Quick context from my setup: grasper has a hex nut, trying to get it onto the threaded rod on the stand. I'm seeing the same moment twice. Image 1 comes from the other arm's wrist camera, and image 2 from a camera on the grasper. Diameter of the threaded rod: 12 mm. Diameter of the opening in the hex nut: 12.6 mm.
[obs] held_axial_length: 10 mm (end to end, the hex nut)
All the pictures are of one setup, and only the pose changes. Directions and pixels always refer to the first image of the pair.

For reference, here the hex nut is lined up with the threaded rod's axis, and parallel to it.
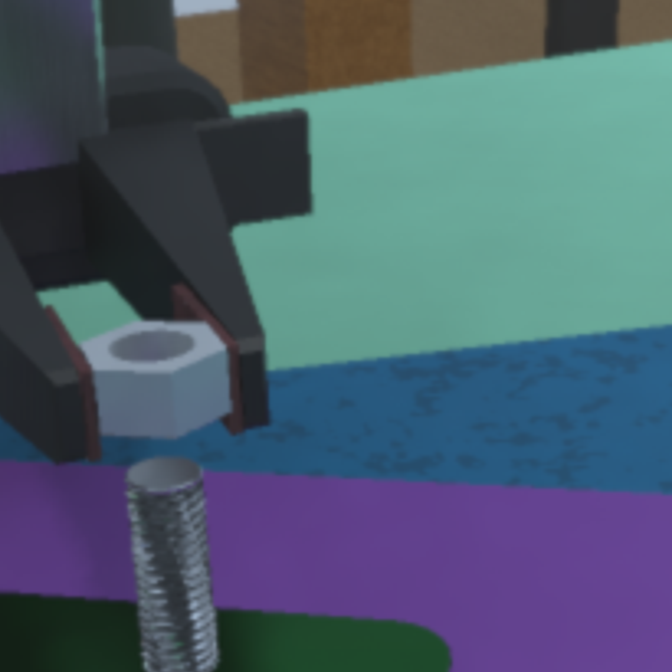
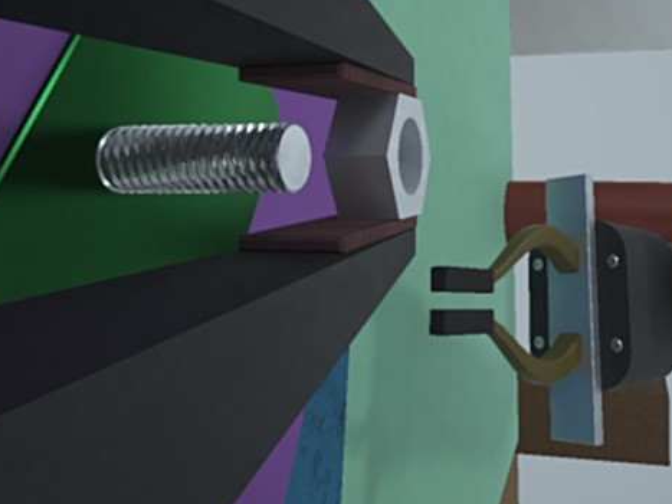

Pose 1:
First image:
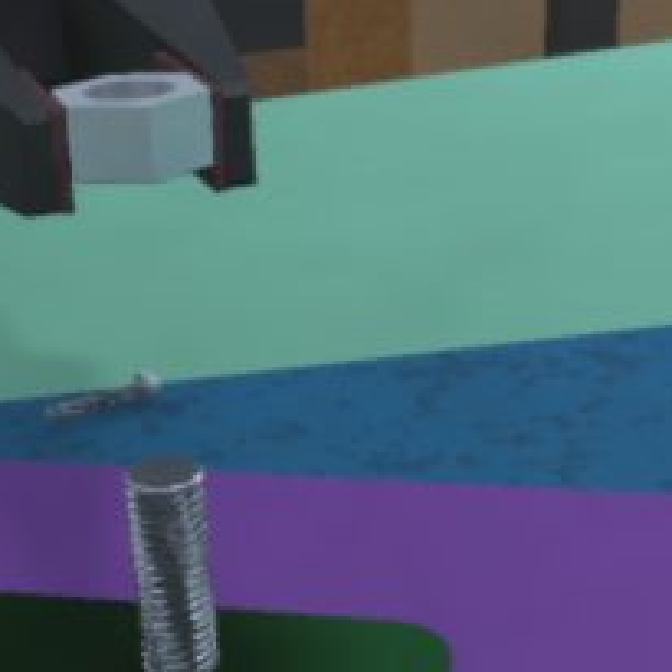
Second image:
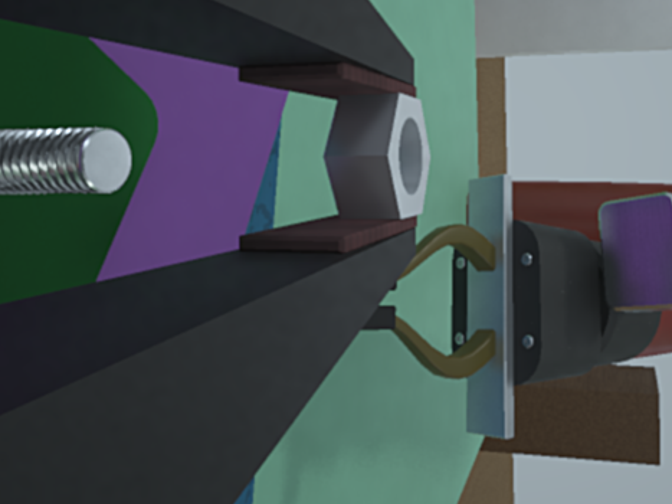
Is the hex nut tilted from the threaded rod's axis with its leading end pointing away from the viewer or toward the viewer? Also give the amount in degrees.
0.3 degrees away
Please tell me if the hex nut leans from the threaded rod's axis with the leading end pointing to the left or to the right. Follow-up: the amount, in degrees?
0.6 degrees left
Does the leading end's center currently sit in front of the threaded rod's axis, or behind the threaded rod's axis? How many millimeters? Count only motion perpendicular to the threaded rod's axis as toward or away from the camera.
0.2 mm behind
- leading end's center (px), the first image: (135, 165)
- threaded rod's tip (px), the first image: (163, 472)
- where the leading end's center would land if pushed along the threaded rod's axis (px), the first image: (163, 471)

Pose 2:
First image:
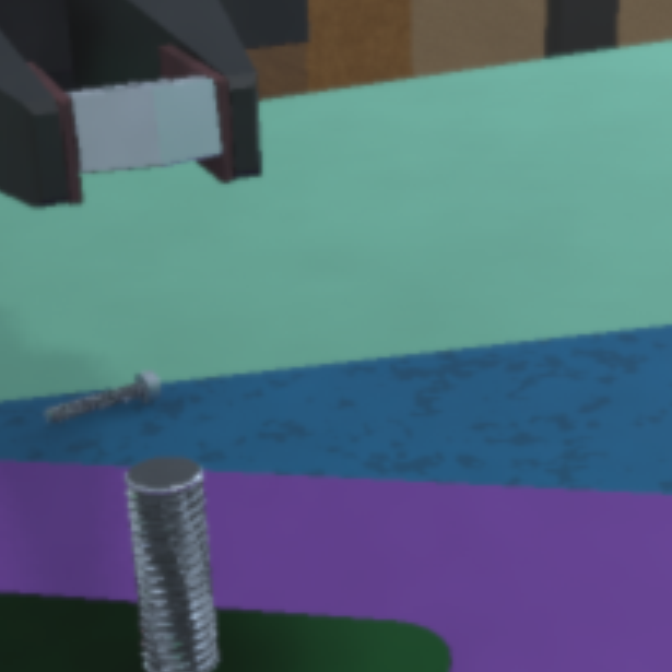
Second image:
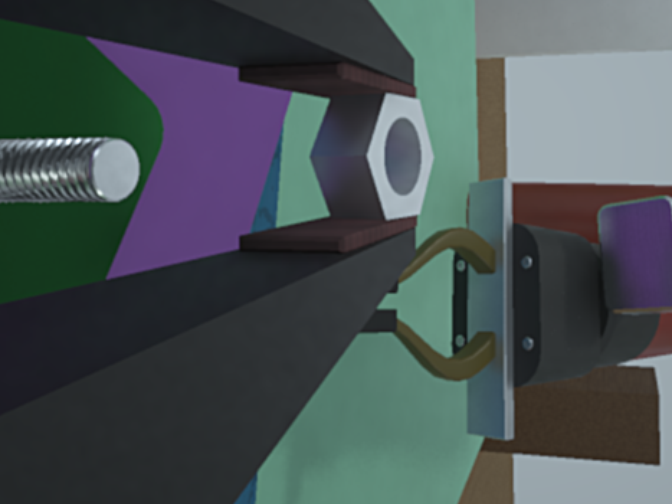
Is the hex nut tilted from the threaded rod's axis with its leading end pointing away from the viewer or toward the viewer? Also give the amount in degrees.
9.2 degrees toward
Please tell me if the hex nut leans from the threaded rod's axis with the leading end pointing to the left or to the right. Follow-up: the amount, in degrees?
2.0 degrees right
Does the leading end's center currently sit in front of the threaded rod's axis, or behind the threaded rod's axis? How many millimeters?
2.6 mm behind
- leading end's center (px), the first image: (144, 162)
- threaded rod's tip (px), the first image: (163, 472)
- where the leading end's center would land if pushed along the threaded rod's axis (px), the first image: (171, 463)

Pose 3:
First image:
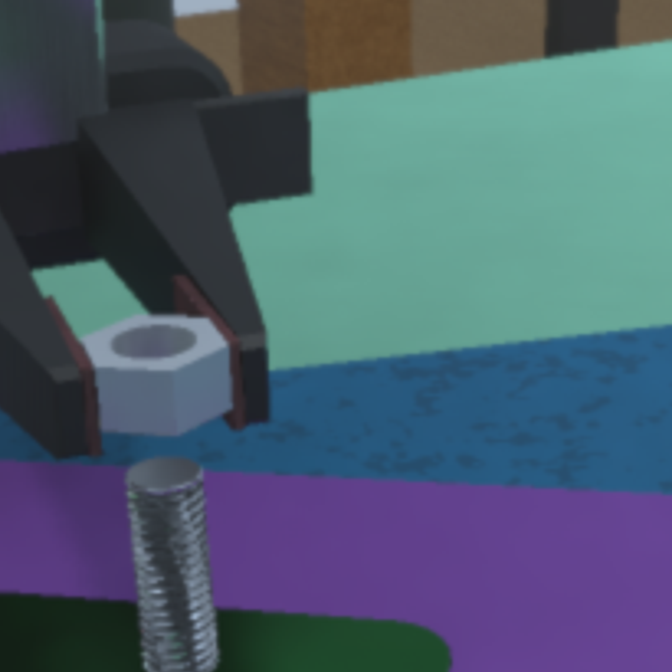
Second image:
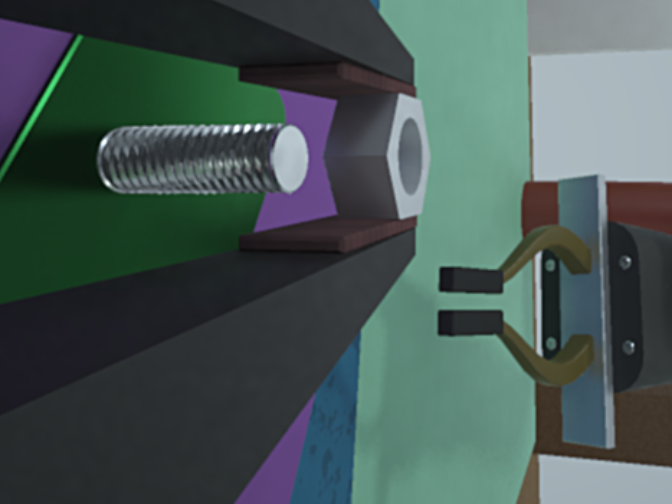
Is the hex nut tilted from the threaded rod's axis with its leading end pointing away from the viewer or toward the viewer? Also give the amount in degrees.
1.9 degrees away
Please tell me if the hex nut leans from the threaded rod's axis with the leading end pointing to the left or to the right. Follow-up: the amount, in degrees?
0.5 degrees left
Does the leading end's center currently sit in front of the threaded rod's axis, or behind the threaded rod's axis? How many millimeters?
0.2 mm in front
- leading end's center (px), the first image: (158, 406)
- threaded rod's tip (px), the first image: (163, 472)
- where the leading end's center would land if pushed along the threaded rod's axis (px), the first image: (164, 472)

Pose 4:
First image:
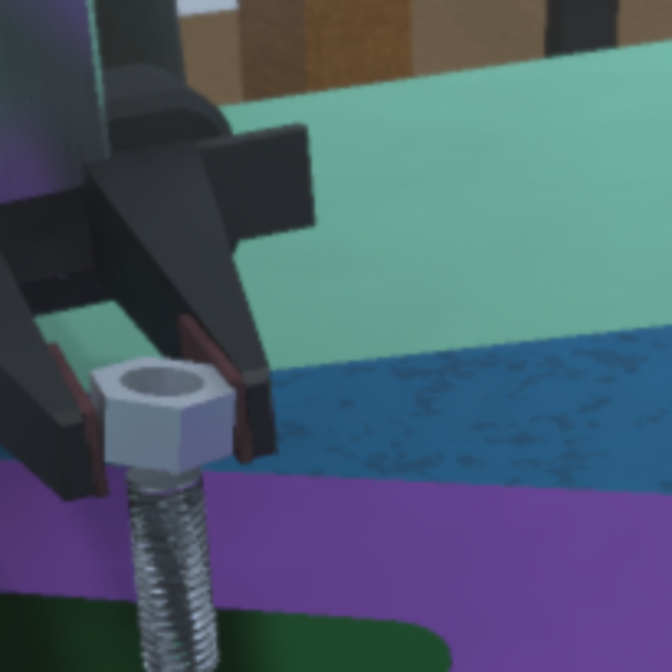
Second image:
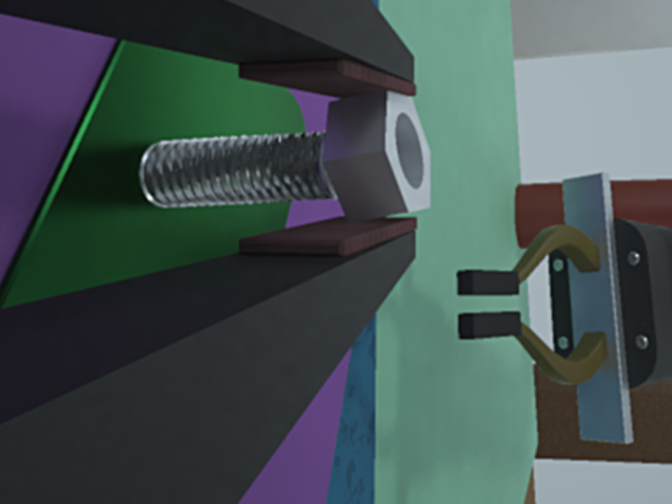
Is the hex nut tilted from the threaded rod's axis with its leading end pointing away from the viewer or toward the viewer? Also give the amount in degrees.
1.9 degrees toward
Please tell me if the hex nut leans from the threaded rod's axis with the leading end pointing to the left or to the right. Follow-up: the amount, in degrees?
7.2 degrees left
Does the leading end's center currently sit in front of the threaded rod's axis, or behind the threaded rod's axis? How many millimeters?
2.1 mm behind
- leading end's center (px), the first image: (159, 445)
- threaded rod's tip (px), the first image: (163, 472)
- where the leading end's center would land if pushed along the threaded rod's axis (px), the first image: (161, 466)

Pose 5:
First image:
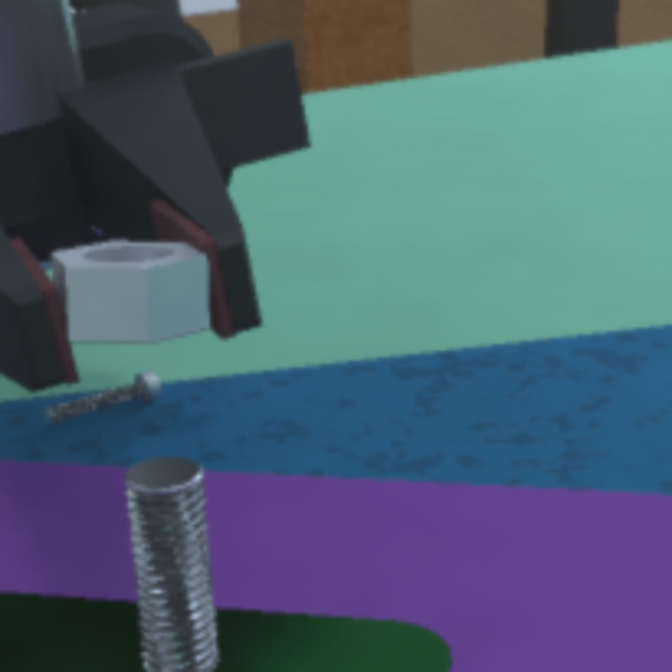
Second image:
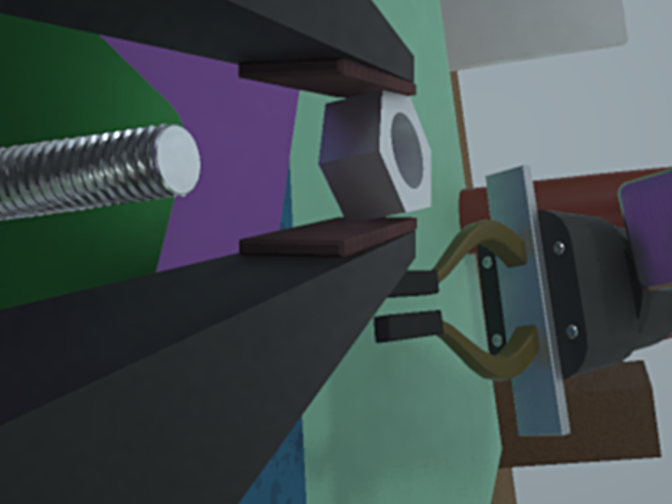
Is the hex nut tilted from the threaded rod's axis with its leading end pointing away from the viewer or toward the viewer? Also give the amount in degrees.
7.4 degrees toward
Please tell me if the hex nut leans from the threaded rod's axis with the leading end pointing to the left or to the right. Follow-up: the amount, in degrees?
2.8 degrees left
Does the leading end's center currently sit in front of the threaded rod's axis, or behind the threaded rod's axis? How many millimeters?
7.2 mm in front
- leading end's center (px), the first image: (131, 327)
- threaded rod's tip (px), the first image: (163, 472)
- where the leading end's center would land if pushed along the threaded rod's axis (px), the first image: (148, 495)
